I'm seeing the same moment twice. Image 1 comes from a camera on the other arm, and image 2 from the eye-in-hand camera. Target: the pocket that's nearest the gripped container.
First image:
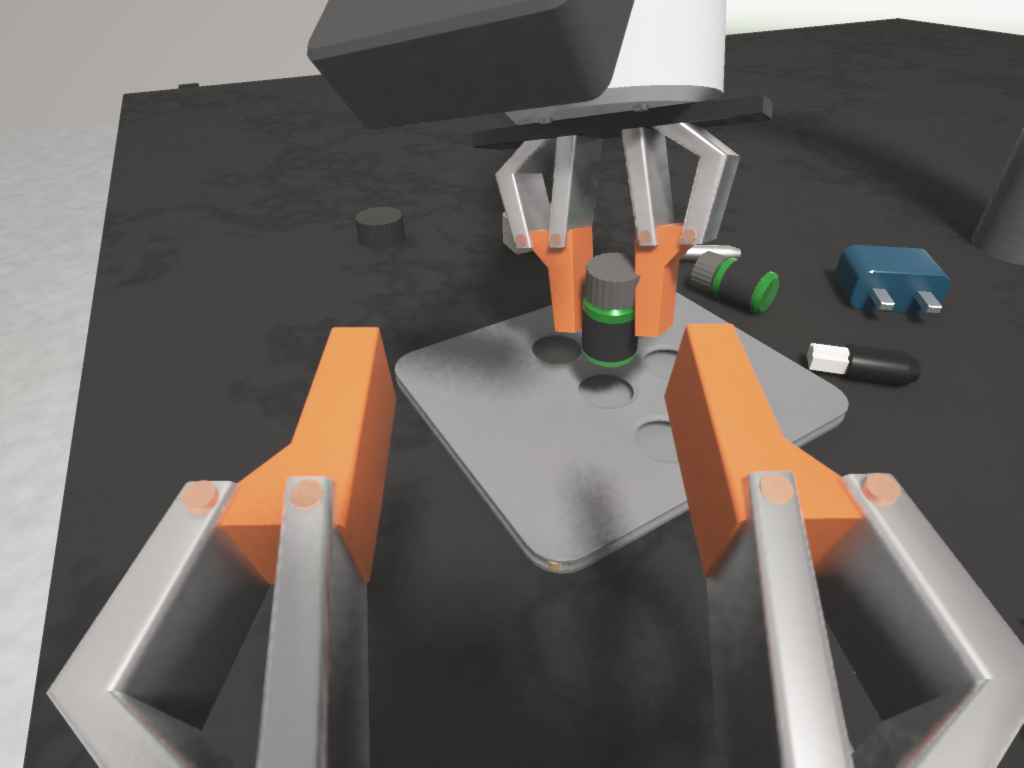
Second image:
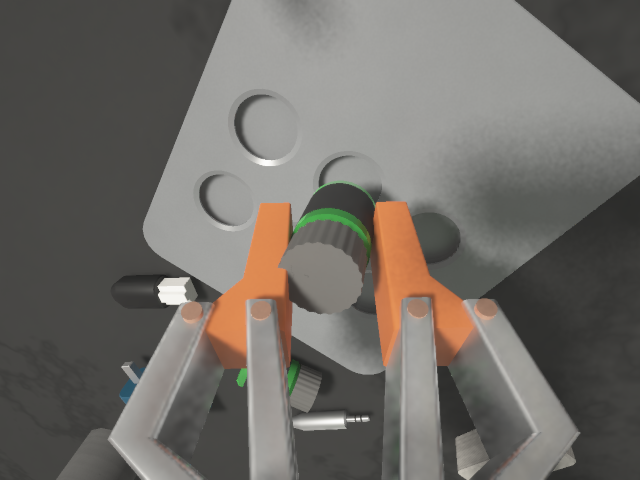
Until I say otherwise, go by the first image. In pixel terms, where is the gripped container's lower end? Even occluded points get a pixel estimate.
(608, 353)
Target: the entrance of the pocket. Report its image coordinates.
(606, 388)
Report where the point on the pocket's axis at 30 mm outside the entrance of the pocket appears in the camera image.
(612, 329)
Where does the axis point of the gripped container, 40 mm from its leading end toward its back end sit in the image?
(615, 267)
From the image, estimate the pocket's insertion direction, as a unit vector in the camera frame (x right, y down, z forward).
[0.01, 0.79, 0.62]
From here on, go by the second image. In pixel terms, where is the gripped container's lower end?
(343, 210)
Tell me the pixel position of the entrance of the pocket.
(349, 187)
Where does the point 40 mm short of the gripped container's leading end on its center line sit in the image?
(319, 279)
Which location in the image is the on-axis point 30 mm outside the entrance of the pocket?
(335, 228)
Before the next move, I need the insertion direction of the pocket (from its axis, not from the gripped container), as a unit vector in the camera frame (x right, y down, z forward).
[0.21, -0.53, 0.82]
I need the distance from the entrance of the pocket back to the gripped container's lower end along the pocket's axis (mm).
18 mm
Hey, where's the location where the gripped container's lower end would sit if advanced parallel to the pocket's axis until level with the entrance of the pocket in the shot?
(350, 187)
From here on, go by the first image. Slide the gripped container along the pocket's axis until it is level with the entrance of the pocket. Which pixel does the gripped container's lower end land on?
(604, 388)
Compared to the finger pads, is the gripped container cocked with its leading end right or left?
Left
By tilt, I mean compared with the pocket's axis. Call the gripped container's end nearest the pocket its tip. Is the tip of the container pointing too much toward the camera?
No
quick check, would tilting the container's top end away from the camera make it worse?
no
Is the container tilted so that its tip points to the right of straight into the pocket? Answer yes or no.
yes
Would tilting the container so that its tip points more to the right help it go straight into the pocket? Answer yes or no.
no
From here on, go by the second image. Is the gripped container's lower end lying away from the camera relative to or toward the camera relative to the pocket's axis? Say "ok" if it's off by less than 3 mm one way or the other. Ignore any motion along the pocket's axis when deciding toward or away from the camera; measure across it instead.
ok
